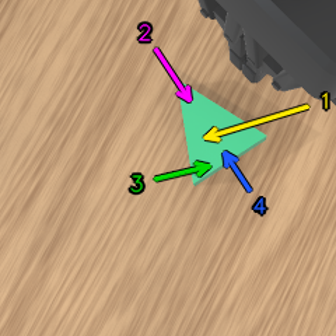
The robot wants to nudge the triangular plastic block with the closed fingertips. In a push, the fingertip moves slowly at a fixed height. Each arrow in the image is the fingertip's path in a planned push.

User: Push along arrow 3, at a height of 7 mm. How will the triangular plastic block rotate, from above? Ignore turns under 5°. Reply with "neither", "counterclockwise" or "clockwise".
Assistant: counterclockwise
